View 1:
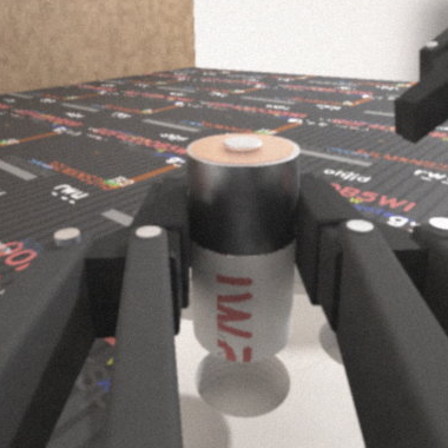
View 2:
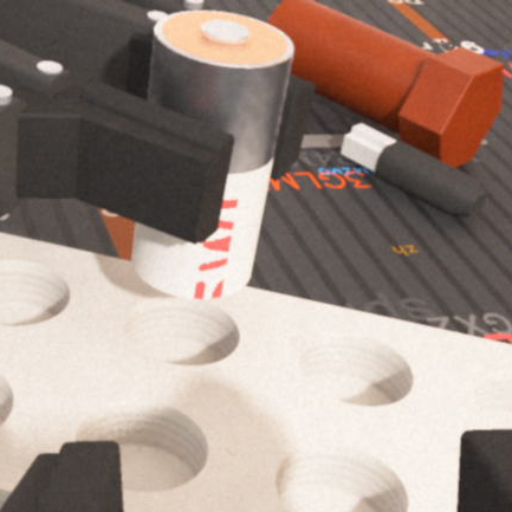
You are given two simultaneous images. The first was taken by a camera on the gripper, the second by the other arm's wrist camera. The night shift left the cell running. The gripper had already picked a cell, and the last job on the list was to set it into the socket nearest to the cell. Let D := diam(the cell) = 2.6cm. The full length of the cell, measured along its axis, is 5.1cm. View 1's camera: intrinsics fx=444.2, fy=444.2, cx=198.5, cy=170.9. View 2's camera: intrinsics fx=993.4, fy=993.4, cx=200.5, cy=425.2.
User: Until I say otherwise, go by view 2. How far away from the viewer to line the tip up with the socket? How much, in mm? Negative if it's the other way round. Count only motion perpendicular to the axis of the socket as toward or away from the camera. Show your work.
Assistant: View 2: tip at (191,265), socket at (182,329)
View 1: tip at (241,327), socket at (242,377)
Let g be the gap along the axis, d the offset away from view 2's camera, and s the offset to the right in view 2
s ≈ -0.2 mm
In view 2 it looks 13.9 mm out along the axis: 0.81 g + 0.59 d = 13.9
In view 1 it looks 12.1 mm out along the axis: 0.72 g - 0.35 d + 0.6 s = 12.1
Solving: g = 17.0 mm, d = 0.2 mm
So: -0.2
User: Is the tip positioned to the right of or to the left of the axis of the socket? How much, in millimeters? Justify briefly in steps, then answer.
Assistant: Tip at (191,265), socket at (182,329)
Gap along the axis ≈ 17.0 mm
Pushed straight in, it lands at (181,329)
Its miss has a component of 0.9 px to the left
Scale that way ≈ 4.38 px/mm
Offset = 0.9 / 4.38 = 0.2 mm
So: 0.2 mm left
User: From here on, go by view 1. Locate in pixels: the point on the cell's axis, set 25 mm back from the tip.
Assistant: (242,243)
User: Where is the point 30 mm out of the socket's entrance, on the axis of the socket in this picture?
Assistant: (241,284)
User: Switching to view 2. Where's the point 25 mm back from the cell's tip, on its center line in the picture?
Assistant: (206,160)
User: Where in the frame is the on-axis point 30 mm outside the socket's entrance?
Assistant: (200,213)
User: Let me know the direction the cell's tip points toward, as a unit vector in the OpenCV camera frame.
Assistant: [-0.13, 0.74, 0.66]
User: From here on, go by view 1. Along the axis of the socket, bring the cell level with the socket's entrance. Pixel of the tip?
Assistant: (242,377)
